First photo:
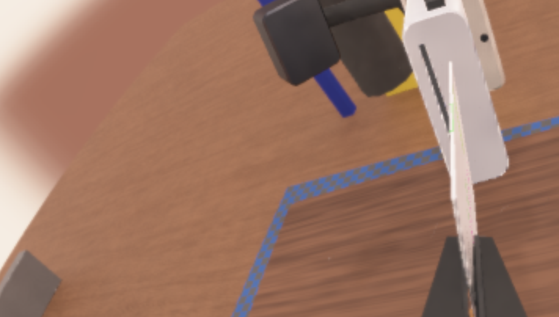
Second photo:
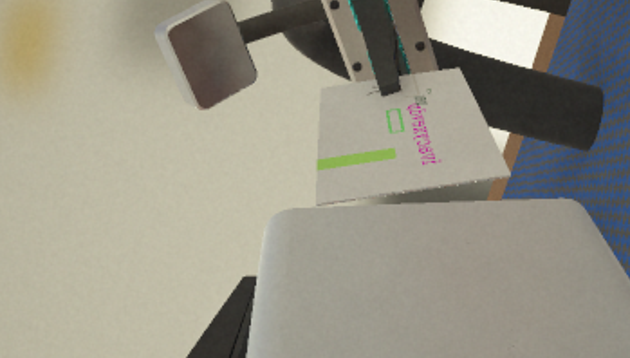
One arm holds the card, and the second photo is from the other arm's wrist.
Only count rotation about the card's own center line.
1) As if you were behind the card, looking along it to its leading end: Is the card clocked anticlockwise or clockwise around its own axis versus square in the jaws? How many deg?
11° anticlockwise

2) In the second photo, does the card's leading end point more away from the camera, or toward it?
toward

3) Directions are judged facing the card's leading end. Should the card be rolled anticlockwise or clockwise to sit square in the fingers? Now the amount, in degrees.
11° anticlockwise
